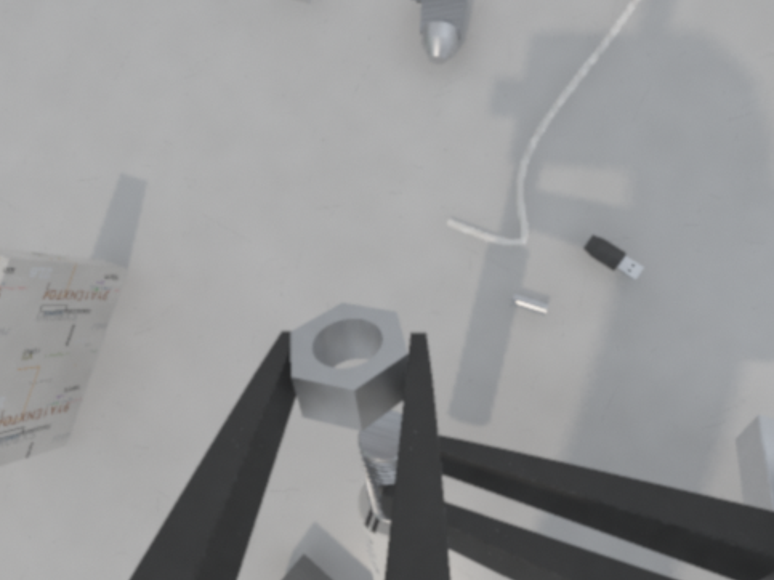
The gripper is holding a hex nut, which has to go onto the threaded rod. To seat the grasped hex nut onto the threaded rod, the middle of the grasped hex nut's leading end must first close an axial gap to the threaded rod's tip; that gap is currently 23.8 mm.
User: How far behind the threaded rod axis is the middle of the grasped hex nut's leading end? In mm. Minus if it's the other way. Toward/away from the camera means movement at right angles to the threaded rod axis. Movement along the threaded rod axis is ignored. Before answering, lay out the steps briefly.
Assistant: Leading end at (355, 382), threaded rod at (386, 434)
Gap along the axis ≈ 23.8 mm
Pushed straight on, it lands at (363, 433)
Its miss has a component of 4.8 px away from the viewer
Scale that way ≈ 3.34 px/mm
Offset = 4.8 / 3.34 = 1.4 mm
Answer: 1.4
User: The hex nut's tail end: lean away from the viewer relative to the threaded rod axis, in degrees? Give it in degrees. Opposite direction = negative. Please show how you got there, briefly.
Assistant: If it were straight, the hex nut would be seen about 35° from end-on
It's seen about 43° from end-on
Its tail end leans 43 - 35 = 8° away from the viewer, so its leading end points toward the viewer
Answer: 8
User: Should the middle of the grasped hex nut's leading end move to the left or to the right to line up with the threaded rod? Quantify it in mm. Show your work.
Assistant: Leading end at (355, 382), threaded rod at (386, 434)
Gap along the axis ≈ 23.8 mm
Pushed straight on, it lands at (363, 433)
Its miss has a component of 22.1 px to the left
Scale that way ≈ 3.71 px/mm
Offset = 22.1 / 3.71 = 6.0 mm
Answer: Right, 6.0 mm
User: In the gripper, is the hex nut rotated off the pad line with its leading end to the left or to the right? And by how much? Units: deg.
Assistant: Right, 2°
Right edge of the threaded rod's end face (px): (412, 429)
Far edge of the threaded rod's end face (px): (382, 411)
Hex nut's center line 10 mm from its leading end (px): (349, 353)
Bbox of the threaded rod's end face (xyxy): [359, 410, 412, 459]
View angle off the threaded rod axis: 30°
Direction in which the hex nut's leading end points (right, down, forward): [0.05, 0.84, 0.54]
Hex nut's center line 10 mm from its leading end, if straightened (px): (350, 357)
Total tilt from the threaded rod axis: 8°
